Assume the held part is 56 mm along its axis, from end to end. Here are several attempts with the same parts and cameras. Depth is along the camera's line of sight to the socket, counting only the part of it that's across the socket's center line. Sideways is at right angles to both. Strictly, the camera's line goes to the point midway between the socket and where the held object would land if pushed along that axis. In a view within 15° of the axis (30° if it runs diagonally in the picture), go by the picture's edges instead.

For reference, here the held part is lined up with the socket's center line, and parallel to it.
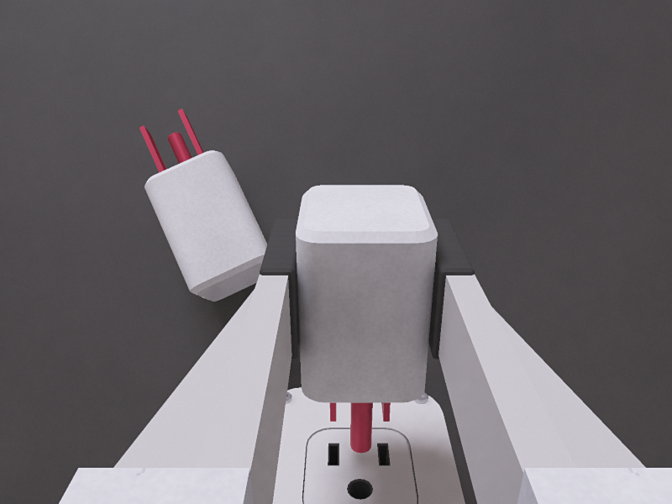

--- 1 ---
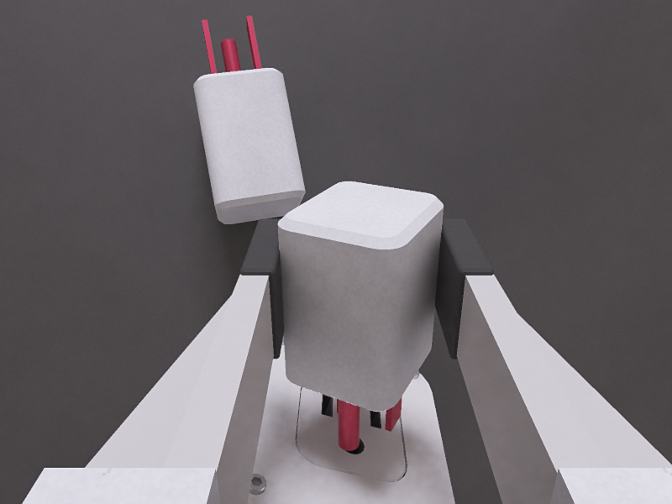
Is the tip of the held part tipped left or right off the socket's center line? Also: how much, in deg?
17° right

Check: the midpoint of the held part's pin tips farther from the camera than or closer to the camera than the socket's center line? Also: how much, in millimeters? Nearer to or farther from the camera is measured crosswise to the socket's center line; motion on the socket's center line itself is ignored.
3.0 mm closer

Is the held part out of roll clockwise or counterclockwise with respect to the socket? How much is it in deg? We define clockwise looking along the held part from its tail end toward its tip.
27° clockwise
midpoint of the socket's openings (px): [351, 425]
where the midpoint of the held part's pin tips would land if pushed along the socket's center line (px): [355, 437]
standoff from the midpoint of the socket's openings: 2.9 mm

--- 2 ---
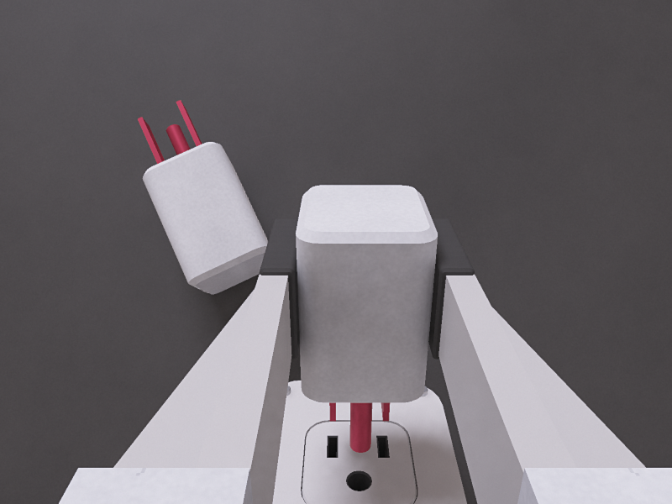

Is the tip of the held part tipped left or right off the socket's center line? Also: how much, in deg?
0°

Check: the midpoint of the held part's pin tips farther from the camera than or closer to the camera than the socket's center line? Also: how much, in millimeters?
0.0 mm

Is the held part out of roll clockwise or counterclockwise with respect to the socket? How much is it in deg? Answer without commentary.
0°

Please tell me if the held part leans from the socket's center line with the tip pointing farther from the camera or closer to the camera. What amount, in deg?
0°
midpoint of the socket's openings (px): [358, 461]
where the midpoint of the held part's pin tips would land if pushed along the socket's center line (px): [358, 461]
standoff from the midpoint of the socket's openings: 10.7 mm

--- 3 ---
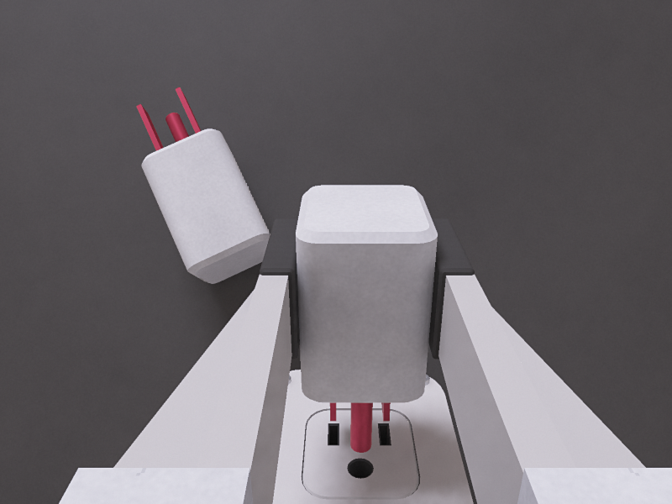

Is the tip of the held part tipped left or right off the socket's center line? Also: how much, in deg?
0°

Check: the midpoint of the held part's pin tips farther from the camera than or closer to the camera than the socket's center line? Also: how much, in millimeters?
0.0 mm

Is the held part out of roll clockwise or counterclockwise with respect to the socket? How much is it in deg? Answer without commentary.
0°

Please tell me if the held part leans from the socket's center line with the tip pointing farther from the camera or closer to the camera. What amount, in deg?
0°
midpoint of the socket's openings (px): [359, 449]
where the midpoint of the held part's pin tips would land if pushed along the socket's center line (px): [359, 449]
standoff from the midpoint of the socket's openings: 6.7 mm

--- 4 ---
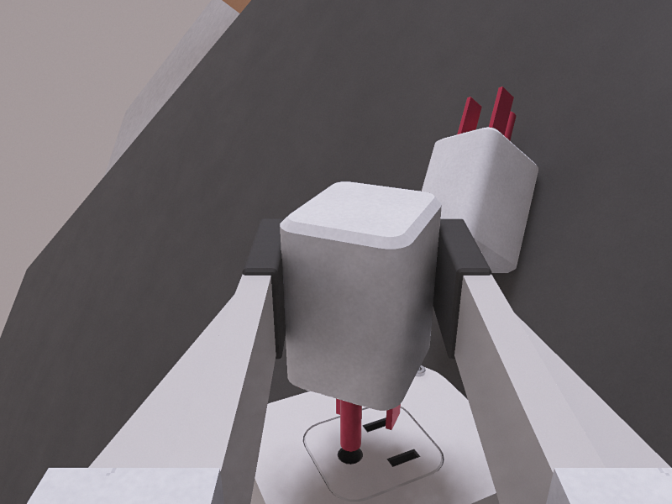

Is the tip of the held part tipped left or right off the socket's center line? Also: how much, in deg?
0°

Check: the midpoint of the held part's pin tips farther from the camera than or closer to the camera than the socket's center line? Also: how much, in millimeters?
1.4 mm closer

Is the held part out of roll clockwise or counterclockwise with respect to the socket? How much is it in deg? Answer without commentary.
41° counterclockwise

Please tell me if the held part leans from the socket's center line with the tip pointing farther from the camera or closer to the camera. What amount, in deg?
1° farther
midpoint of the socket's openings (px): [371, 446]
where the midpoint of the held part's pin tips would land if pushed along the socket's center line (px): [359, 450]
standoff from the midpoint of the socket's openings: 6.9 mm

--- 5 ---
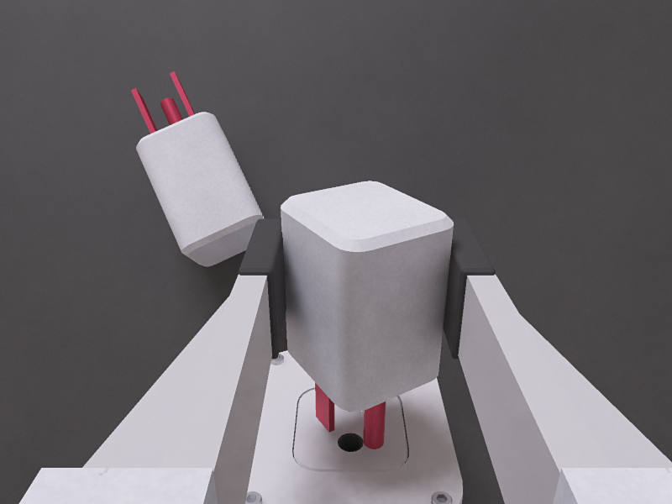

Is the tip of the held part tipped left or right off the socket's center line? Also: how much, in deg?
0°

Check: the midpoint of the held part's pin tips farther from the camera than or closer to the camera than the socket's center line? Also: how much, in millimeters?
3.8 mm closer

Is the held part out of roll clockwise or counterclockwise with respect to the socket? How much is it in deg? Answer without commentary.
32° counterclockwise

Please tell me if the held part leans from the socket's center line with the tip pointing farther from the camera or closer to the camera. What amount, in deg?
1° farther
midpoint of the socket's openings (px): [350, 424]
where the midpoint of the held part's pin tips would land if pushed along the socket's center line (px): [359, 436]
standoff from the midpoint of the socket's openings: 2.7 mm

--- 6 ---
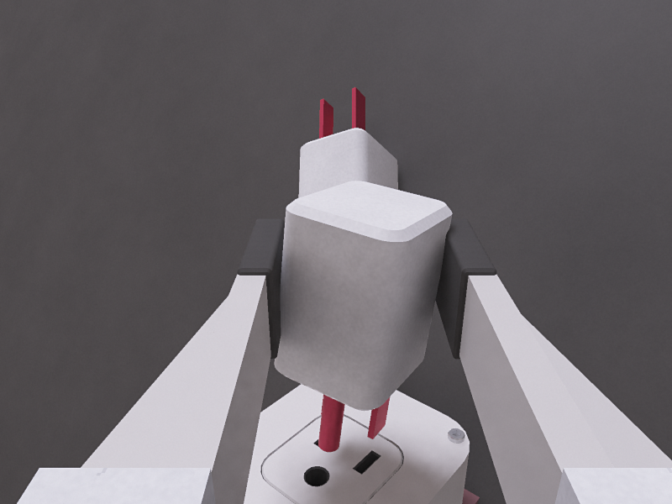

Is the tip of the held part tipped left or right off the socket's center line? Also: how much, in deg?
6° left

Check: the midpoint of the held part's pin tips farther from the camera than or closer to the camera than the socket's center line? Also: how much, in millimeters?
0.9 mm closer

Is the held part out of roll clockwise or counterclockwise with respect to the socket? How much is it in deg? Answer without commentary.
9° counterclockwise

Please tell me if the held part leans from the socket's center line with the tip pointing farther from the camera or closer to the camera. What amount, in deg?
3° closer
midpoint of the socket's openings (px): [333, 461]
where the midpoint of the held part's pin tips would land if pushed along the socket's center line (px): [341, 464]
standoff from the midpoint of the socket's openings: 10.0 mm

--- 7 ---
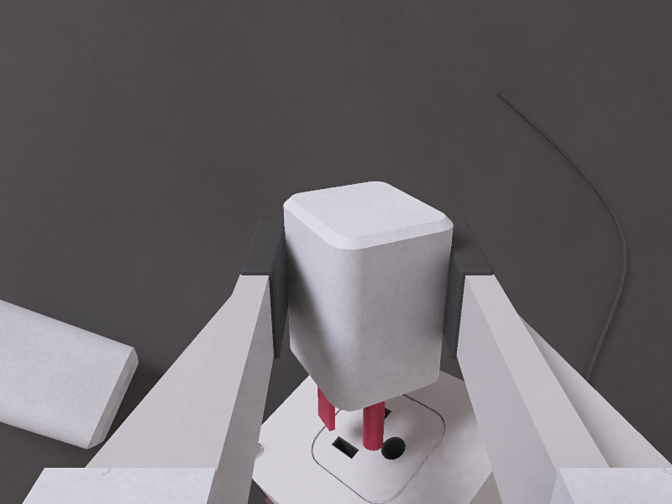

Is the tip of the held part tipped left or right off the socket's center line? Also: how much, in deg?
24° left

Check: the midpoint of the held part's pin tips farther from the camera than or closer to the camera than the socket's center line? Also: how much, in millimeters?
1.2 mm closer

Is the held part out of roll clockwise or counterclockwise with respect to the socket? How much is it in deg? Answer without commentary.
16° clockwise

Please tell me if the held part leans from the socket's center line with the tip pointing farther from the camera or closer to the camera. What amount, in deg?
2° closer
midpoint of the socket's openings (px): [375, 437]
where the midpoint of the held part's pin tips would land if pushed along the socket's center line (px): [370, 445]
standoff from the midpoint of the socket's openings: 7.2 mm
